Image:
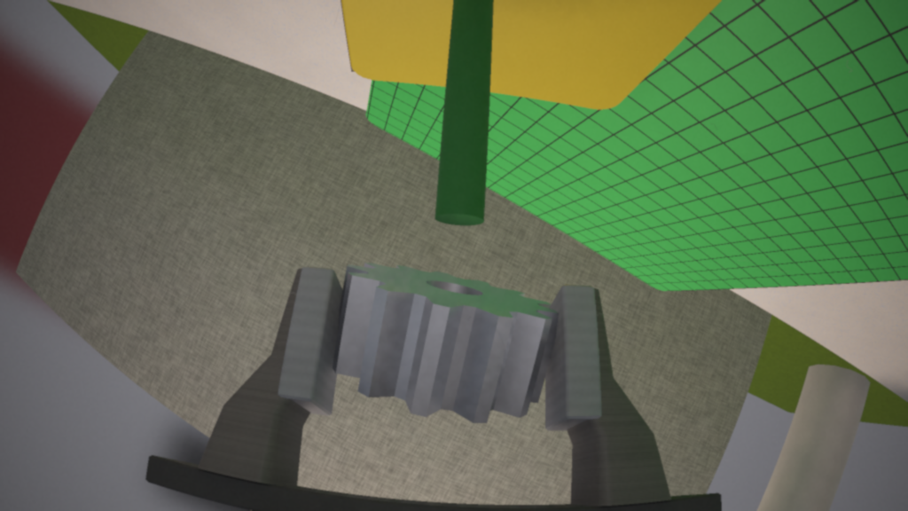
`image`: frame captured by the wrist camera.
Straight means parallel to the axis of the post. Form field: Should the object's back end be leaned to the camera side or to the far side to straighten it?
The back end should be leaned 13.1° to the camera side.
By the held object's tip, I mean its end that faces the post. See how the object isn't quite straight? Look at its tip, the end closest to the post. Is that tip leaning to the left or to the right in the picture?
Right
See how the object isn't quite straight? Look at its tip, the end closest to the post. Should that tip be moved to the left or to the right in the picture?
Left
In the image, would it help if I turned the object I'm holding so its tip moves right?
No
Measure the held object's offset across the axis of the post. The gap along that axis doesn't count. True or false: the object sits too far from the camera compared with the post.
True
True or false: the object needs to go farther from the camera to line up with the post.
False
